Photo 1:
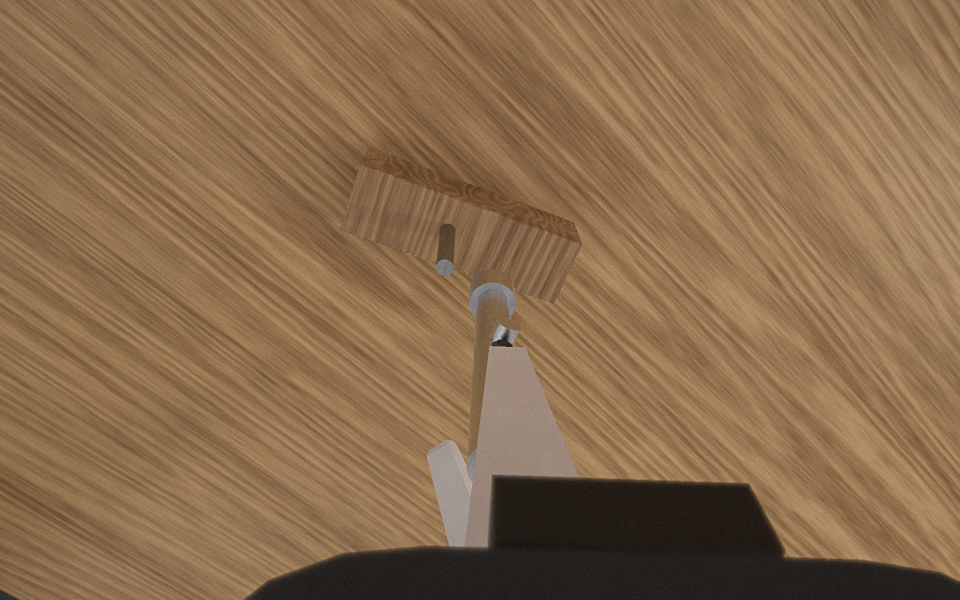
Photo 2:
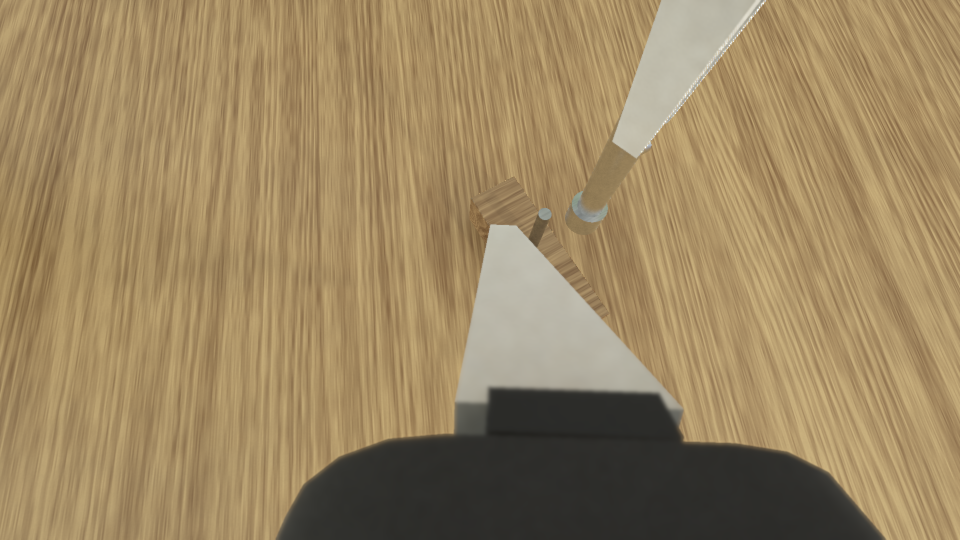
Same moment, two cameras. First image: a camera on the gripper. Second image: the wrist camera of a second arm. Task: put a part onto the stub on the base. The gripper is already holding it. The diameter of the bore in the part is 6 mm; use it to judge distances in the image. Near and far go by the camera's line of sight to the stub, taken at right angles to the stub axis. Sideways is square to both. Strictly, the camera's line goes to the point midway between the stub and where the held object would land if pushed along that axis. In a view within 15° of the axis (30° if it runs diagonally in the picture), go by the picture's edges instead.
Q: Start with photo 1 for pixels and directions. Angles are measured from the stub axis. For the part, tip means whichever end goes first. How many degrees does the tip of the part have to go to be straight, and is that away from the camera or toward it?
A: 2.7°, toward the camera

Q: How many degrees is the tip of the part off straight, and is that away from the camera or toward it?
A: 2.7°, away from the camera

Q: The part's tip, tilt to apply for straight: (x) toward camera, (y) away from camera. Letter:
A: x

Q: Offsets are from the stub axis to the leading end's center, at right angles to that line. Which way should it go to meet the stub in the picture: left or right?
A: Left

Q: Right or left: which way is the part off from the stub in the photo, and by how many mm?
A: Right, 14.2 mm

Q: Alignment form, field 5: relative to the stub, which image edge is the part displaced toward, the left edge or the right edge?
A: Right edge
